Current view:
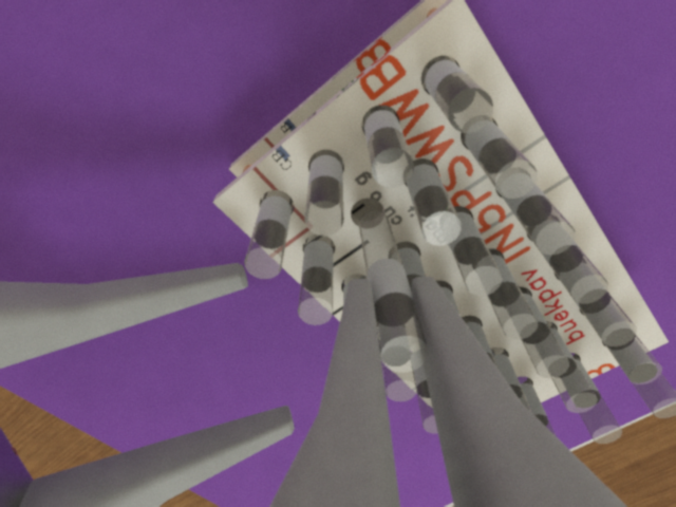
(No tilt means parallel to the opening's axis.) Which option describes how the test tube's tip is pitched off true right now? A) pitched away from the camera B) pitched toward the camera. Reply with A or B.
A
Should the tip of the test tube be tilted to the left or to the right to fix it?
The tip should be tilted to the right.
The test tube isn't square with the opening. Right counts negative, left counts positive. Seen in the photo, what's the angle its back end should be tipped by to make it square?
2°
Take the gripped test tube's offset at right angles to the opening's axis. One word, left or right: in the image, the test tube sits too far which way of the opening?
right
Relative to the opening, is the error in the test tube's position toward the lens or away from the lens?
Away from the lens
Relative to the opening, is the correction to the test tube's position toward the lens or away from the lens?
Toward the lens
